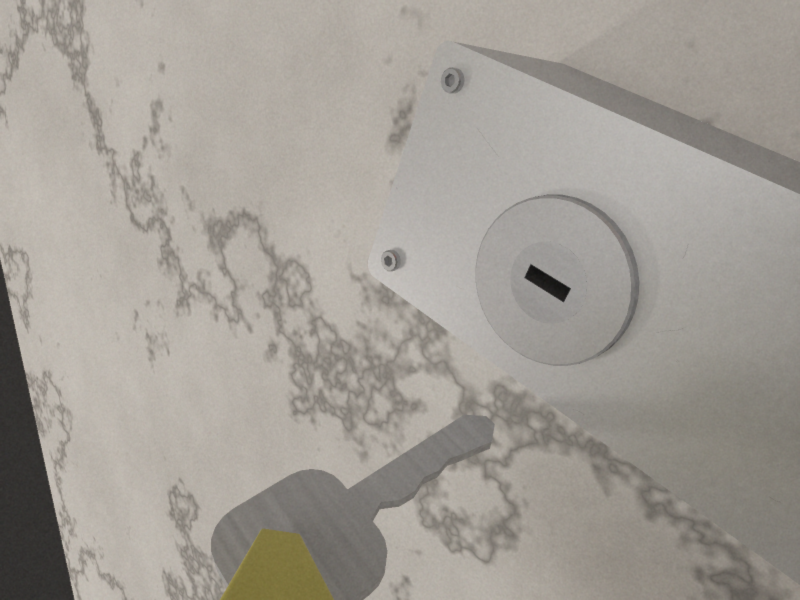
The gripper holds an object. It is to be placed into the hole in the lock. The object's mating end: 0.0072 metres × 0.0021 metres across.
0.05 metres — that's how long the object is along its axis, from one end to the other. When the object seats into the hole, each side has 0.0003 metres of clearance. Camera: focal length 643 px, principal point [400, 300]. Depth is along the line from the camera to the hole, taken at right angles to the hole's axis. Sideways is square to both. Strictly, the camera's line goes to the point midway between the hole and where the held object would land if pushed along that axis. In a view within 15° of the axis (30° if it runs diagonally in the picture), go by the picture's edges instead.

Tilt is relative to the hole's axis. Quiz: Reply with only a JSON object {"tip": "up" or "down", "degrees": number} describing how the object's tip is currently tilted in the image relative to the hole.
{"tip": "up", "degrees": 3}

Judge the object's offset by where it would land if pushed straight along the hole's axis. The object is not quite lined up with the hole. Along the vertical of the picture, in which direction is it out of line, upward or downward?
Downward

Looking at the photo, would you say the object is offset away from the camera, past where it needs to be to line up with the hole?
Yes

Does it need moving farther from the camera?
No.

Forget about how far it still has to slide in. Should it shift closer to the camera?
Yes

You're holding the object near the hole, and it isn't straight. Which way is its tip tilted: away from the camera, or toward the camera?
toward
